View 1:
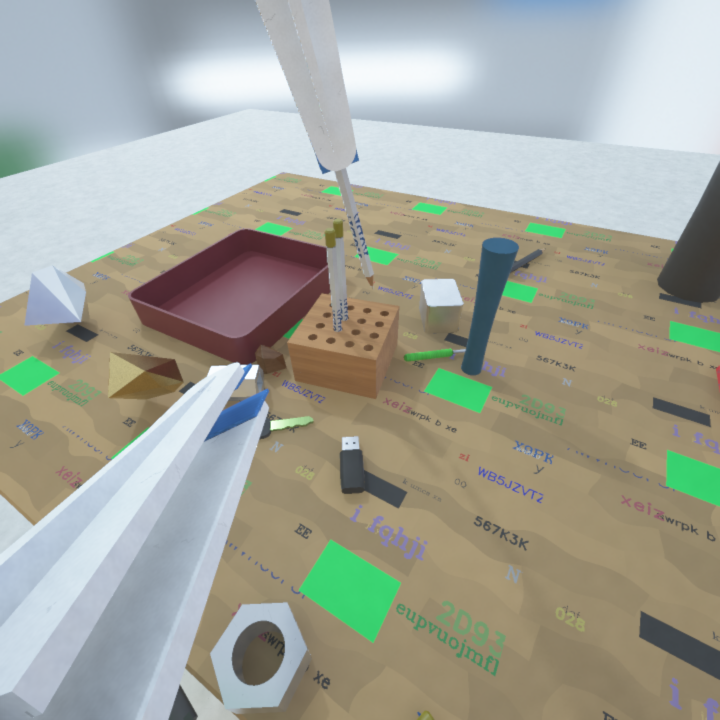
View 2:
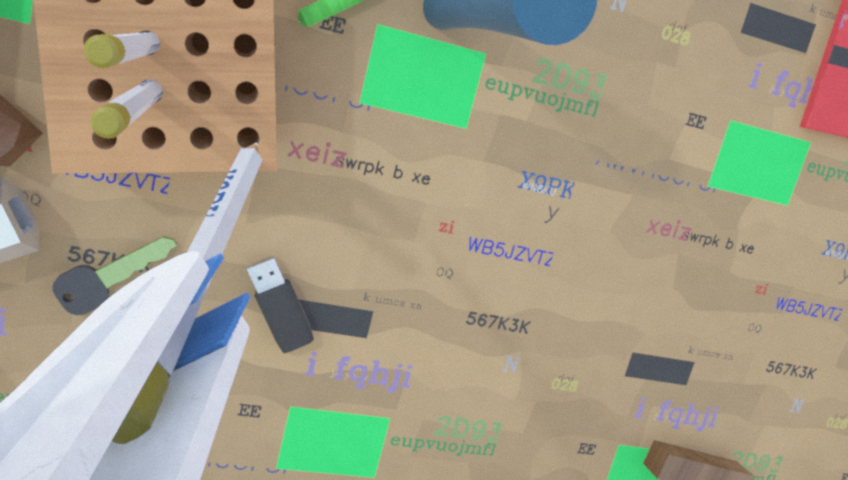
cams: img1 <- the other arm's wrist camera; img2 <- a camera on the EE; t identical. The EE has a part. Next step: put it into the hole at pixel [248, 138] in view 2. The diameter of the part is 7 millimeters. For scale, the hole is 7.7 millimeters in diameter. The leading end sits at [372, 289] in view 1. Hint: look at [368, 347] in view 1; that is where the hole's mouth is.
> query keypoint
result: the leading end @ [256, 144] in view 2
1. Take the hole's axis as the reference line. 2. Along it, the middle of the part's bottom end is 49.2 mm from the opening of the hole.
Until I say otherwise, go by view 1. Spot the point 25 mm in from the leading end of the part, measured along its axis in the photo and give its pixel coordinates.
[364, 258]

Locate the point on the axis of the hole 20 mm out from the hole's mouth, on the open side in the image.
[368, 327]

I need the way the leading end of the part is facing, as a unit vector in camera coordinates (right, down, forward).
[0.24, 0.63, 0.74]

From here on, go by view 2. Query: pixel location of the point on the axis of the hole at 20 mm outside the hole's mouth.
[248, 147]

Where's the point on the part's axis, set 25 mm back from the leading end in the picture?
[241, 176]

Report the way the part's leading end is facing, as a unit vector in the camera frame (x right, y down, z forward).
[-0.05, -0.44, 0.90]

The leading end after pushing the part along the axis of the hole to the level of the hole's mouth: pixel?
[253, 122]

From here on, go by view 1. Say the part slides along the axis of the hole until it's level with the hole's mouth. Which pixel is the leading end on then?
[373, 343]

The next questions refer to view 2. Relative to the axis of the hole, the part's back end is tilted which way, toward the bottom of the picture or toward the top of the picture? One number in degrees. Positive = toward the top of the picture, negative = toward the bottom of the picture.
-10

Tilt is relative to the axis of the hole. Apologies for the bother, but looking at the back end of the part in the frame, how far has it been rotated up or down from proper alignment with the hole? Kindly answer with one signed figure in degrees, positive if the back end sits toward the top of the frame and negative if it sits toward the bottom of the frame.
-10°

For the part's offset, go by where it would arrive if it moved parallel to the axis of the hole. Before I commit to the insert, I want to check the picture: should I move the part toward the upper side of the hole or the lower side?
Move it toward the lower side in the picture.

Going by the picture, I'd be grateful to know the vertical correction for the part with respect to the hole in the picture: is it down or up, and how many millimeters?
Down, 5 mm

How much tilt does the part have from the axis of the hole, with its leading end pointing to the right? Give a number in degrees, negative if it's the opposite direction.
10

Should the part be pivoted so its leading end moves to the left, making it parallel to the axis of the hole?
yes

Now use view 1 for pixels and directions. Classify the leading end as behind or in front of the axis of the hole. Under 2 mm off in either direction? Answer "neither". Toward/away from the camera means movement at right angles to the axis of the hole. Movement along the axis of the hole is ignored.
behind

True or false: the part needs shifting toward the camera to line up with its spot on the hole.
True
